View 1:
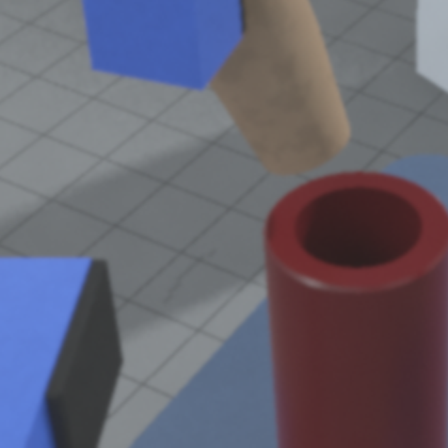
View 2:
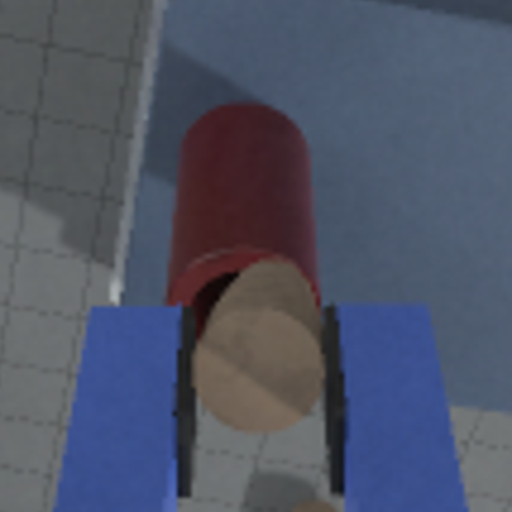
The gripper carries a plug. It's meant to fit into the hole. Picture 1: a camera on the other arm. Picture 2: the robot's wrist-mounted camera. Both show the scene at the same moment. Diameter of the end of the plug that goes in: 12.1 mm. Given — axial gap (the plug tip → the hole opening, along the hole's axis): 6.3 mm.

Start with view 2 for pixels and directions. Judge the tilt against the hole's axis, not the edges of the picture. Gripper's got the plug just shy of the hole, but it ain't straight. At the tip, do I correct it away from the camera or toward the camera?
Toward
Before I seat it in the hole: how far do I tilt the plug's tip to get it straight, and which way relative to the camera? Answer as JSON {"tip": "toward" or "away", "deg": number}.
{"tip": "toward", "deg": 19}
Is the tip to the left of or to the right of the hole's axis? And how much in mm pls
right, 3.4 mm
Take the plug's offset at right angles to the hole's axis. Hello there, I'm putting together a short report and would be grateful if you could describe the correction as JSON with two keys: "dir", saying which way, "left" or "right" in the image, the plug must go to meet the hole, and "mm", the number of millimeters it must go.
{"dir": "left", "mm": 3.4}
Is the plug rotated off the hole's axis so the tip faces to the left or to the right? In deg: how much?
right, 4°
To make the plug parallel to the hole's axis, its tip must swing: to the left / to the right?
left
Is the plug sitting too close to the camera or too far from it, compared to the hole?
Too close
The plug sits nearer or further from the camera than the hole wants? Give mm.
Nearer, 6.7 mm.
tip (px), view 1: x=306, y=145
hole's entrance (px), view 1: x=358, y=226
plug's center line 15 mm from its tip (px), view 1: x=248, y=24
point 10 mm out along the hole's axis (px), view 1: x=356, y=147
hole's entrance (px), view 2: x=243, y=315
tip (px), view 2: x=271, y=300
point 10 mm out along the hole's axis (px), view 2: x=242, y=366
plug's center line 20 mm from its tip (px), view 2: x=260, y=356
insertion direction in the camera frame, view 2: [-0.02, -0.54, 0.84]
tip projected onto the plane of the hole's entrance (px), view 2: x=271, y=269
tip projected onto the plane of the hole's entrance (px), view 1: x=308, y=194
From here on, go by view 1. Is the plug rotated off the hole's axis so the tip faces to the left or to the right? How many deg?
right, 19°
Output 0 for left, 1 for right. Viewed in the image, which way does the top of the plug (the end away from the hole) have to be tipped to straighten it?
1
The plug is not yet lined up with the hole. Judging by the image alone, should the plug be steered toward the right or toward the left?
Toward the right
